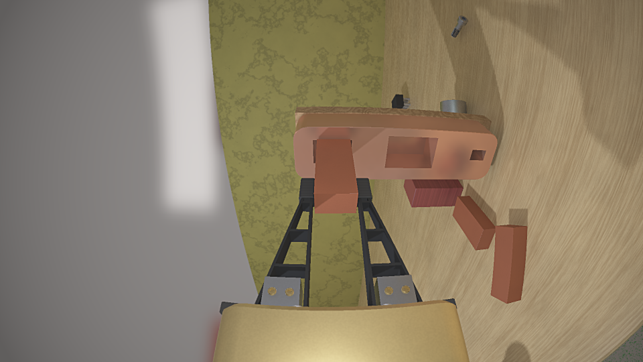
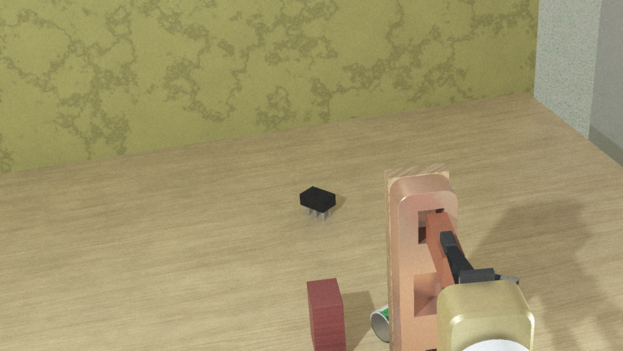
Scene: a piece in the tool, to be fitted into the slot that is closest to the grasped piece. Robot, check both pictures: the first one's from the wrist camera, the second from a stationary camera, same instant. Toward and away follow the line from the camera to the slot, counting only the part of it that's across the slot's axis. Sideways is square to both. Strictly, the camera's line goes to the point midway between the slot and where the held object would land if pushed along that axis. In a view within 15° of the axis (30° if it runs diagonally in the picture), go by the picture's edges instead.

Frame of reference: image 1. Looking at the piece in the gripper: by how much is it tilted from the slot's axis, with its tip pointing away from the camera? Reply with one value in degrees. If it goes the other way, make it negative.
-4
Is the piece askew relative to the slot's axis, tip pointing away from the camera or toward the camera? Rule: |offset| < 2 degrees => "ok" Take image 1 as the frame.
Toward
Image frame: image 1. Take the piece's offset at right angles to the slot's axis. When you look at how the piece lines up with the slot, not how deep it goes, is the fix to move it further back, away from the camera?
Yes
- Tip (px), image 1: (333, 148)
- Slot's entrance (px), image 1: (332, 152)
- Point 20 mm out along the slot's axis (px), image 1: (332, 164)
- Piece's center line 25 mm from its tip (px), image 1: (334, 165)
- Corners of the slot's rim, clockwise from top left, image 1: (312, 140), (351, 140), (350, 163), (313, 163)
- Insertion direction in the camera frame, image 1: [0.00, -0.57, 0.82]
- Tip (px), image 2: (436, 227)
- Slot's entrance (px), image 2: (431, 226)
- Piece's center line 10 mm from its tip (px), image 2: (438, 233)
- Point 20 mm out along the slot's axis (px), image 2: (437, 239)
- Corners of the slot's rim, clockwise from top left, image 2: (418, 211), (444, 208), (444, 240), (418, 244)
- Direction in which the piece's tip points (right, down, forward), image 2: [-0.07, -0.46, 0.89]
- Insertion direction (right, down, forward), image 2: [-0.13, -0.45, 0.88]
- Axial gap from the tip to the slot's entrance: 0.7 mm
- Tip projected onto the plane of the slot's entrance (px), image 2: (436, 226)
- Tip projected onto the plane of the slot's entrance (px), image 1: (333, 147)
